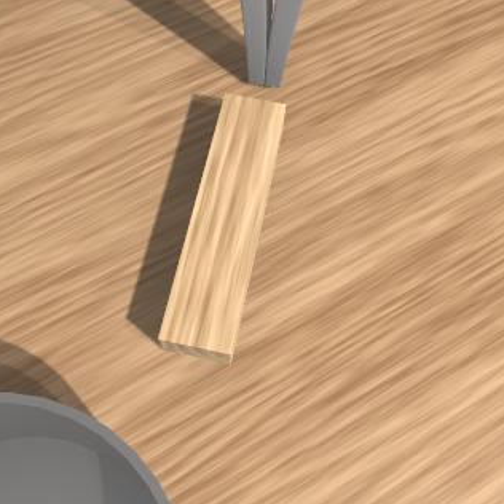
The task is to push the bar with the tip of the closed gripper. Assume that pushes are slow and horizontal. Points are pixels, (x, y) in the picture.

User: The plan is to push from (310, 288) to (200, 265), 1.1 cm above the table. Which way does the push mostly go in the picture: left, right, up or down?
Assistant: left

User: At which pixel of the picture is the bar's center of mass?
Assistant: (227, 221)

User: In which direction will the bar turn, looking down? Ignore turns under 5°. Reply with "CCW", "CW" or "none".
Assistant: CW
